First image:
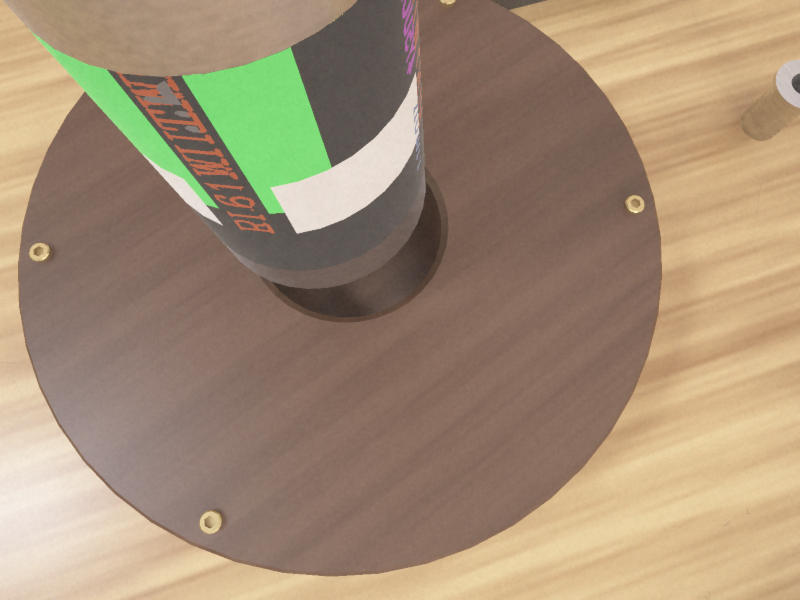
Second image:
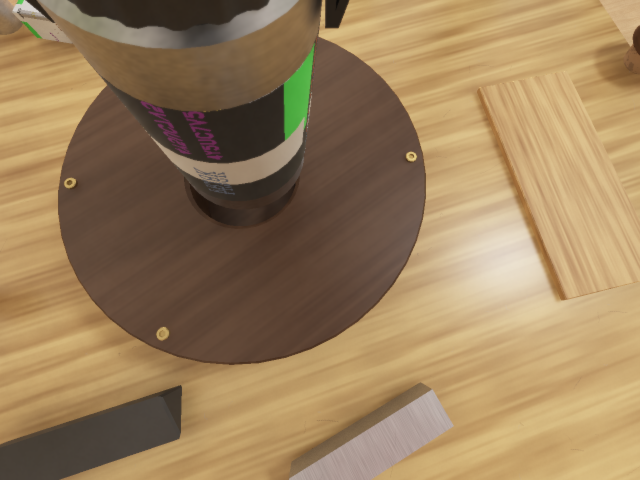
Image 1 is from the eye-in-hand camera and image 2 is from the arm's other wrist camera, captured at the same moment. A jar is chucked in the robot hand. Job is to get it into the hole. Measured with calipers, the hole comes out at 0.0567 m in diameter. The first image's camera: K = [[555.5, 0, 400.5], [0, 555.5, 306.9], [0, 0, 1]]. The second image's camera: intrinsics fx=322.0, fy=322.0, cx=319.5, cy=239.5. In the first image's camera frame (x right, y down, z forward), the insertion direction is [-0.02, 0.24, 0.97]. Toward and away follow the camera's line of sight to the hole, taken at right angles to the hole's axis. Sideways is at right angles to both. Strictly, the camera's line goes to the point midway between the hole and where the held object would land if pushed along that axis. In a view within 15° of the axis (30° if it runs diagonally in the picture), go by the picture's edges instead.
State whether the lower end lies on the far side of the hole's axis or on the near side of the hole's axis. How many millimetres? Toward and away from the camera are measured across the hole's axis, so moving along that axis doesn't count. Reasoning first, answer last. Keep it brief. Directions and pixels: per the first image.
The first image: lower end at (320, 192), hole at (347, 224)
The second image: lower end at (244, 152), hole at (242, 173)
Let g be the gap along the axis, d the offset away from the first image's camera, and s the offset to the right in the first image
s ≈ -5.3 mm
In the first image it looks 9.5 mm out along the axis: 0.39 g + 0.92 d + 0.04 s = 9.5
In the second image it looks 7.9 mm out along the axis: 0.47 g - 0.86 d + 0.2 s = 7.9
Solving: g = 21.6 mm, d = 1.4 mm
Final answer: far side, 1.4 mm
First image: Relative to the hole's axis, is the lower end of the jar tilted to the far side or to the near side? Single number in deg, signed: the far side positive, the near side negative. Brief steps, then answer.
Lower end at (320, 192)
50 mm back along its center line: (263, 52)
If it were straight, that would be at (285, 66)
The difference has a component of 18.5 px to the far side
At about 4.9 px/mm, that's 18.5 / 4.9 = 3.8 mm
Its tail end leans asin(3.8 / 50) = 4° that way, so its lower end points to the near side
Final answer: -4
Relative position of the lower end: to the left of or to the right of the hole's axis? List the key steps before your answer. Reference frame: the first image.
Lower end at (320, 192), hole at (347, 224)
Gap along the axis ≈ 21.7 mm
Pushed straight in, it lands at (329, 223)
Its miss has a component of 17.7 px left
Scale that way ≈ 3.34 px/mm
Offset = 17.7 / 3.34 = 5.3 mm
Final answer: left
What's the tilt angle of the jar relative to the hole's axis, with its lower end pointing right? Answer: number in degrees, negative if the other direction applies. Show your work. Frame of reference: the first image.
Lower end at (320, 192)
50 mm back along its center line: (263, 52)
If it were straight, that would be at (285, 66)
The difference has a component of 18.5 px left
At about 5.72 px/mm, that's 18.5 / 5.72 = 3.2 mm
Its tail end leans asin(3.2 / 50) = 4° that way, so its lower end points right
Final answer: 4
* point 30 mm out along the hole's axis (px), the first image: (338, 177)
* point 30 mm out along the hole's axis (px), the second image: (227, 142)
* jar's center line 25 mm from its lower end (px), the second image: (235, 123)
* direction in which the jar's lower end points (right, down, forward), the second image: [-0.10, 0.18, 0.98]
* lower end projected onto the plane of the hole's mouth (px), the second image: (252, 173)
